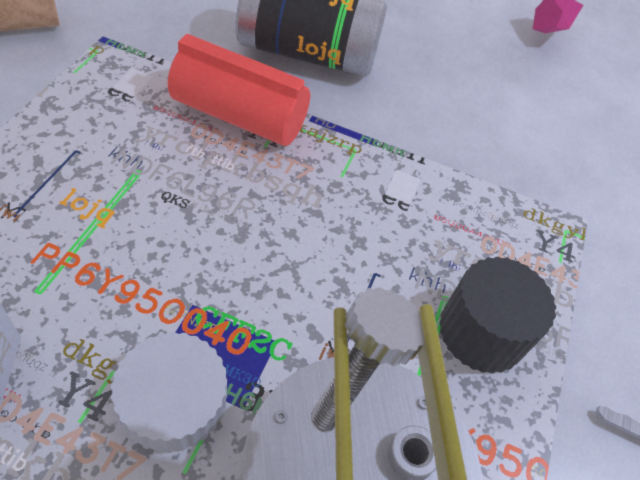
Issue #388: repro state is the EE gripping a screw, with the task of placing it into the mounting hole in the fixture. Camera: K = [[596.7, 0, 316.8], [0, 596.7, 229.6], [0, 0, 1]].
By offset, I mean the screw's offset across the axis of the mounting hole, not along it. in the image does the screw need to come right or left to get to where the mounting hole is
right

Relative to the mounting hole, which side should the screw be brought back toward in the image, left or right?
Right

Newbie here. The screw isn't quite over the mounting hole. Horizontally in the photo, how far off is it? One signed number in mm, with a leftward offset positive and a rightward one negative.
+33.2 mm

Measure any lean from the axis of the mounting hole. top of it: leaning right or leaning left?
right

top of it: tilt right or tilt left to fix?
left

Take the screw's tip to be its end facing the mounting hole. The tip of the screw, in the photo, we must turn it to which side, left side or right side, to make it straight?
right

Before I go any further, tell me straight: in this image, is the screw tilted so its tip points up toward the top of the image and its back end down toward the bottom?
No

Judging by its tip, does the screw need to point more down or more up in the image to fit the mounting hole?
up

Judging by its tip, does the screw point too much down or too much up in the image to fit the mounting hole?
down
